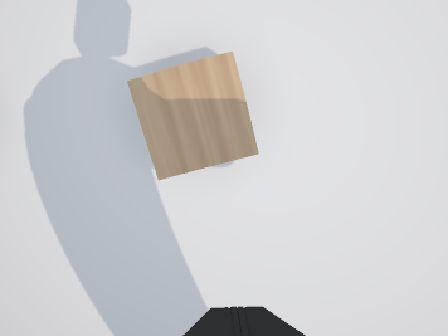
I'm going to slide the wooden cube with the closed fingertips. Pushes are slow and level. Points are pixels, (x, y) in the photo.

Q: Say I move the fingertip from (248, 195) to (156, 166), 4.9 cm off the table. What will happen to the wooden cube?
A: It slides, and turns clockwise by about 15° (seen from above).
